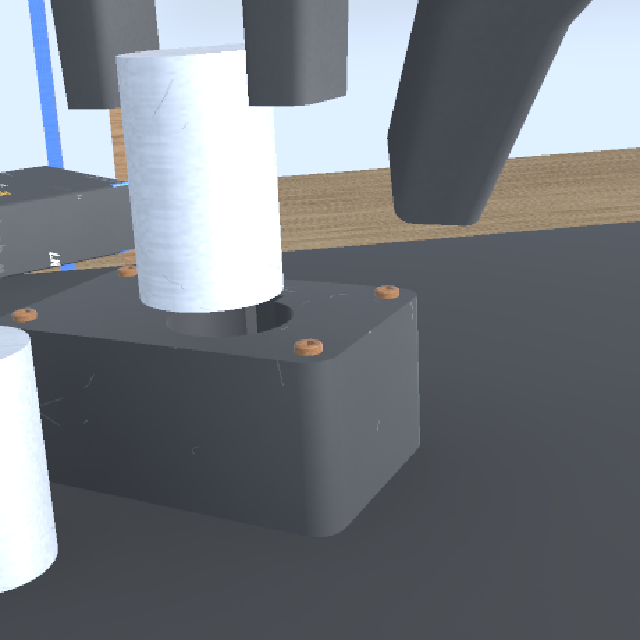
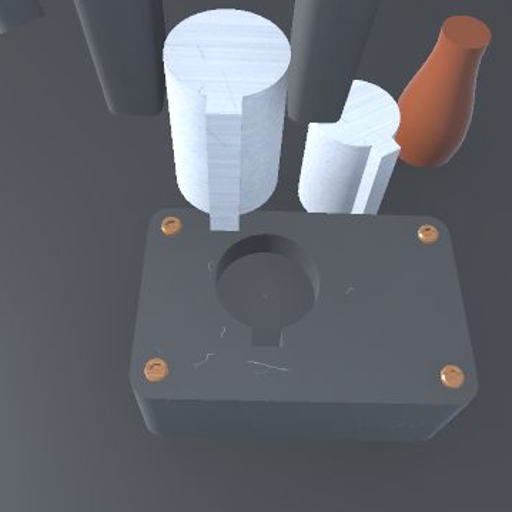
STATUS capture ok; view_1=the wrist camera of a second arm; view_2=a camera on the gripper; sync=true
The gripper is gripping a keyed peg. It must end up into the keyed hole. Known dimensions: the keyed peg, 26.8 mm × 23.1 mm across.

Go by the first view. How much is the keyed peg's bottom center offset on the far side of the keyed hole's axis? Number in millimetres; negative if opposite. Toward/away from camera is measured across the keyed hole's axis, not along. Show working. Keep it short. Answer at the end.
The first view: bottom at (211, 290), keyed hole at (229, 316)
The second view: bottom at (227, 173), keyed hole at (267, 279)
Let g be the gap along the axis, d the offset away from the first view's camera, and s the offset to the right in the first view
s ≈ -2.7 mm
In the first view it looks 4.4 mm out along the axis: 0.96 g + 0.29 d = 4.4
In the second view it looks 22.6 mm out along the axis: 0.45 g - 0.7 d - 0.56 s = 22.6
Solving: g = 11.5 mm, d = -22.8 mm
Answer: -22.8
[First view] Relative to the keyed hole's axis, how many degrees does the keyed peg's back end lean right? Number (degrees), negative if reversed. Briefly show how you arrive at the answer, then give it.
Bottom at (211, 290)
30 mm back along its center line: (196, 101)
If it were straight, that would be at (196, 101)
The difference has a component of 0.2 px right
At about 6.57 px/mm, that's 0.2 / 6.57 = 0.0 mm
Its back end leans asin(0.0 / 30) = 0° that way
Answer: 0
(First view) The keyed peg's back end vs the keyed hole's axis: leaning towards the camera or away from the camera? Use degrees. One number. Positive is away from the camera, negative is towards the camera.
-1
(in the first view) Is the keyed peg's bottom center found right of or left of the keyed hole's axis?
Left
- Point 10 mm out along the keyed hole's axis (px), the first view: (225, 264)
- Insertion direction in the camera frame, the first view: [0.07, 0.96, 0.28]
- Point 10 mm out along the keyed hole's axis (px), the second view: (269, 258)
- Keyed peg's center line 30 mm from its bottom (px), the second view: (227, 80)
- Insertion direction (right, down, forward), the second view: [-0.05, 0.58, 0.81]
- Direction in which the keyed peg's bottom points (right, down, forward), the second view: [-0.05, 0.59, 0.81]
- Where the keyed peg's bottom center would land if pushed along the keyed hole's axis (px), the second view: (227, 201)
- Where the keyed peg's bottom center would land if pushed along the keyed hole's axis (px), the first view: (217, 358)
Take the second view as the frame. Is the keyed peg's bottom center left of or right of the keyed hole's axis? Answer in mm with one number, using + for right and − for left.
-10.4
